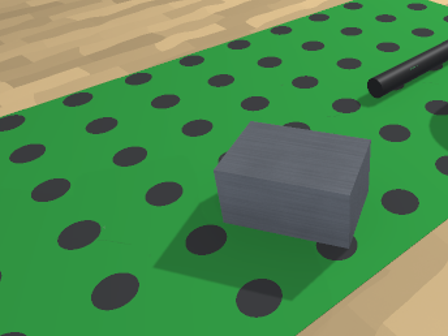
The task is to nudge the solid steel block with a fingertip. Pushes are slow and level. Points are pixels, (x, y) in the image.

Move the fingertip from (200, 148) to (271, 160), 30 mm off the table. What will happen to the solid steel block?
It slides along with almost no turn.
